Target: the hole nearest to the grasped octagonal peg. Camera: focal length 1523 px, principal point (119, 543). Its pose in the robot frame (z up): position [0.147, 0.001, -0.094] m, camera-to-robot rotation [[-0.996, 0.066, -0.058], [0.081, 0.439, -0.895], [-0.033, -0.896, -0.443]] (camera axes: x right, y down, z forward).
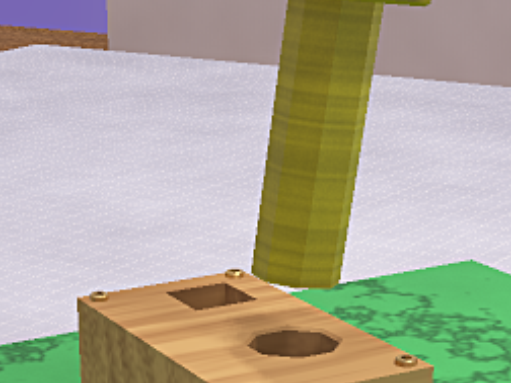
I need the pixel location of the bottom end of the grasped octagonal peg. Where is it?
(295, 278)

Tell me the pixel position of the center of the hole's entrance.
(293, 341)

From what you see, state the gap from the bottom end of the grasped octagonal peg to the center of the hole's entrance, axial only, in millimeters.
19.0 mm

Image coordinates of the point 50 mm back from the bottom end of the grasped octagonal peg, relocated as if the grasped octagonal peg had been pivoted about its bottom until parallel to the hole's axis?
(298, 100)

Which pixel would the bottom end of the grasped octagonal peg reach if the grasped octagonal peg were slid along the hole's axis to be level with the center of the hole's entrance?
(294, 341)

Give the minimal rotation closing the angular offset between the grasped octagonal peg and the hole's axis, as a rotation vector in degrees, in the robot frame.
[-2, 8, 0]

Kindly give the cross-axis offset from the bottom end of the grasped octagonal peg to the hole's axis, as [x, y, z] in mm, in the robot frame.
[0.2, 0.1, 0.0]

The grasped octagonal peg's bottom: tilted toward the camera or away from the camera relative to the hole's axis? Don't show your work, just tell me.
toward

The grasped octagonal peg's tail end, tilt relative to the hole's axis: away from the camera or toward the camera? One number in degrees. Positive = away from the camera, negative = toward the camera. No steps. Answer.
4

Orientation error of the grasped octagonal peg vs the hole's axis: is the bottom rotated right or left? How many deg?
left, 7°

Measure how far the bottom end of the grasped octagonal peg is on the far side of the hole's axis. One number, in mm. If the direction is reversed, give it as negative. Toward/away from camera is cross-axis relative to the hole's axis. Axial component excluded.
0.1
